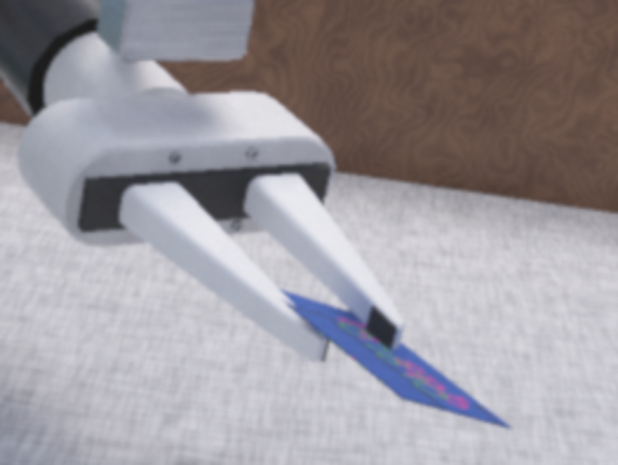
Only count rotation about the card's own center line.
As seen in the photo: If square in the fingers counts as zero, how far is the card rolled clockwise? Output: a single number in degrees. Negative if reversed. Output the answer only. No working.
21
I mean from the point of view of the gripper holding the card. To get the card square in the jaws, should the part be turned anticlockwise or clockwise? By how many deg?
21° clockwise
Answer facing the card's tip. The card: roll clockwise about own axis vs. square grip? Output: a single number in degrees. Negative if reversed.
21
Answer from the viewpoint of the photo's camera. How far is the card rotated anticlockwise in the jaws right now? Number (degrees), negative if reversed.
-21
